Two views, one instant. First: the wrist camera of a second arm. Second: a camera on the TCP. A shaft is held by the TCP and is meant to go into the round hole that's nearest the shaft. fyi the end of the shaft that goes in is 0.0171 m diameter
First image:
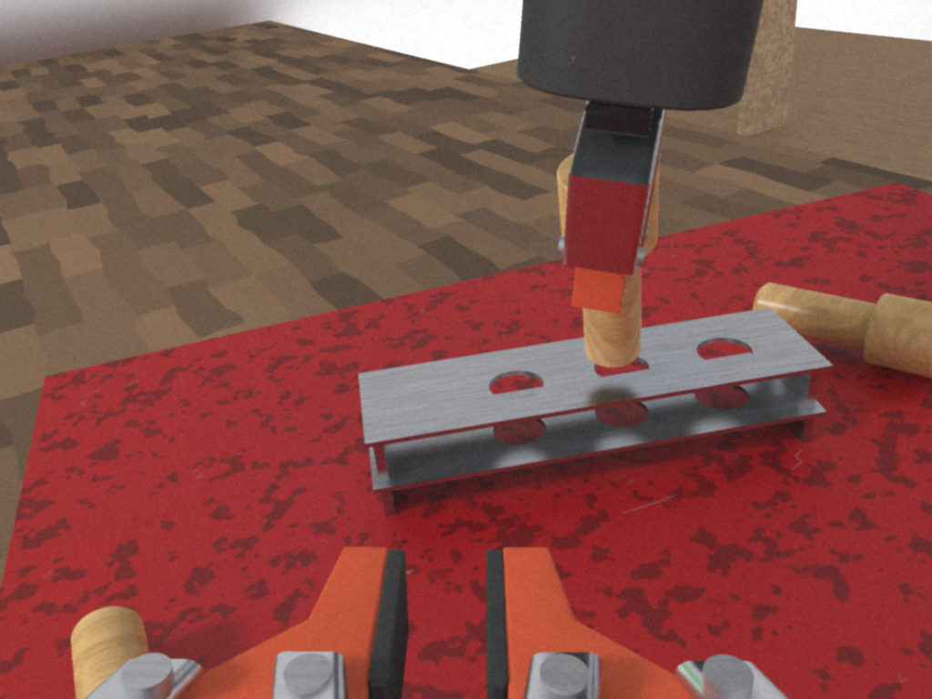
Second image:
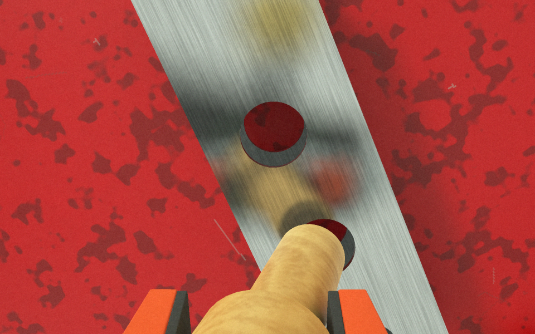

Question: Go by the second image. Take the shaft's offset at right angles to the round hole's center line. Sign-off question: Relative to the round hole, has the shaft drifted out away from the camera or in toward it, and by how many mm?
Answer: In toward the camera, 2.8 mm

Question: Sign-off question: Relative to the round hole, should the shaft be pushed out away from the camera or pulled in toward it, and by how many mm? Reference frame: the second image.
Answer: Out away from the camera, 2.8 mm

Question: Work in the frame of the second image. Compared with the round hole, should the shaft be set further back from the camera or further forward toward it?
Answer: Further back

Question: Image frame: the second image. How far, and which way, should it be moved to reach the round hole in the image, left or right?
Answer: 2.9 mm right

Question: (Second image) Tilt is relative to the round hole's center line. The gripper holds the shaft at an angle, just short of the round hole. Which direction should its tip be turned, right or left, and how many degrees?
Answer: Left, 14 degrees

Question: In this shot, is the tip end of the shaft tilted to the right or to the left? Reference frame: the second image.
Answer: It's tilted to the right.

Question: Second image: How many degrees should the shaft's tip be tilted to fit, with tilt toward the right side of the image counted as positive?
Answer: -14°
